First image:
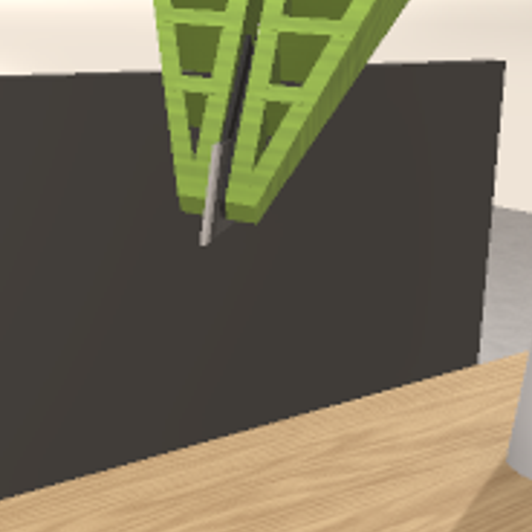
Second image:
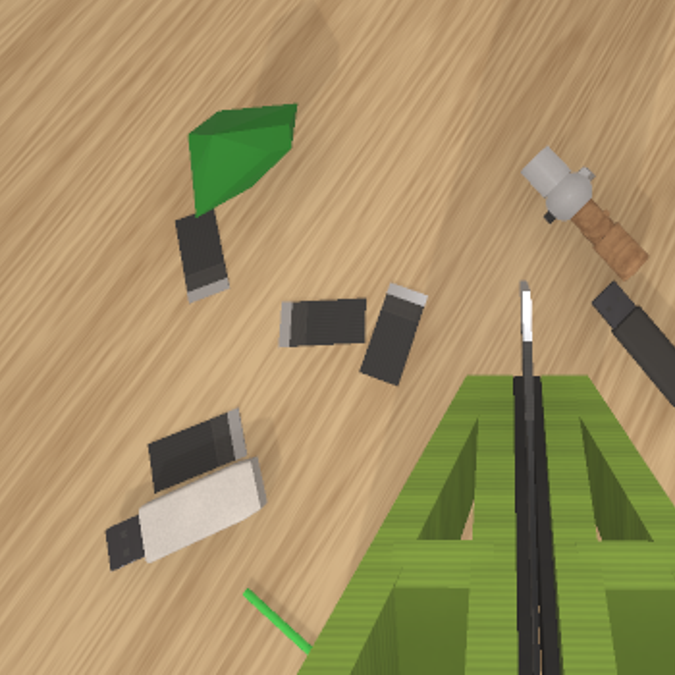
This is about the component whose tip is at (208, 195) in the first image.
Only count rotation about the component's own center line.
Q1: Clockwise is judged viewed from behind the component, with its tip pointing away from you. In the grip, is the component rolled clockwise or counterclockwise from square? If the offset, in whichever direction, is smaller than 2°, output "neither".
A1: neither
